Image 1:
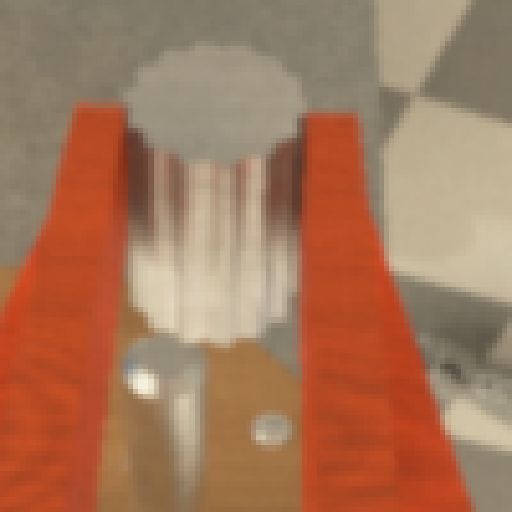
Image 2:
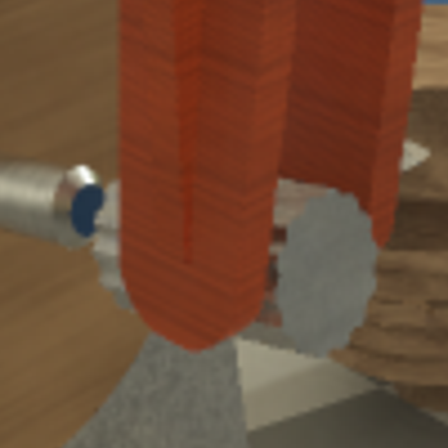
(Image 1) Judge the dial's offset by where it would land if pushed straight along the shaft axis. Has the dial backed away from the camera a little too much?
No
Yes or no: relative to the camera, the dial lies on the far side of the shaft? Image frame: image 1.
No
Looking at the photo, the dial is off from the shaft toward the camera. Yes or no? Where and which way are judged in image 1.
Yes
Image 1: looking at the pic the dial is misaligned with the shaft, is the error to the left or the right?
to the right
